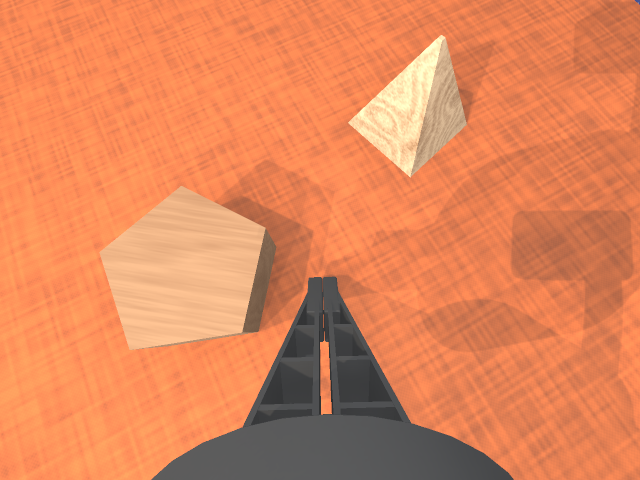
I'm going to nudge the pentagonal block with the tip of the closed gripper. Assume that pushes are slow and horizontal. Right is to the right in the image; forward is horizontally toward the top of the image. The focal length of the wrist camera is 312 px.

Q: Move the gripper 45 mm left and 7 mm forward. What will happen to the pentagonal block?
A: It slides along with almost no turn.

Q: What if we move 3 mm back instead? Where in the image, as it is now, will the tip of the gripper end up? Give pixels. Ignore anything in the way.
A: (322, 296)

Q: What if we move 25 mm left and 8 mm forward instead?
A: (277, 276)
